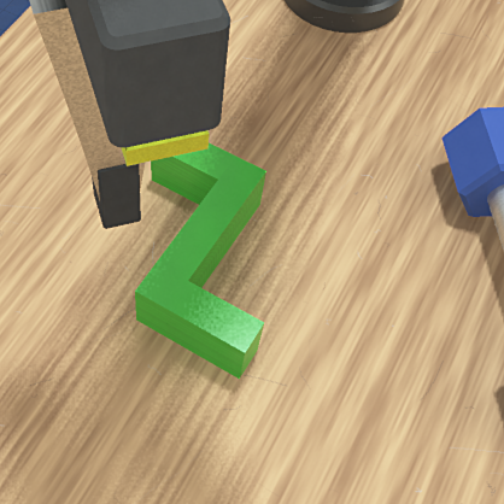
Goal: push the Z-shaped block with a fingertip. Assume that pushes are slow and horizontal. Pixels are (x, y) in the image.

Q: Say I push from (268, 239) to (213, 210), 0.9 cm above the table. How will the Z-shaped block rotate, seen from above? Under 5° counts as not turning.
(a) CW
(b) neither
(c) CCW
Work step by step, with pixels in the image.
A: In the image, it goes mostly left.
The center of mass is at (202, 244). Projected to the push's height, it's at (201, 251).
The push's line passes above the center of mass.
Pushing left, above the center of mass, turns it counterclockwise.
Answer: c
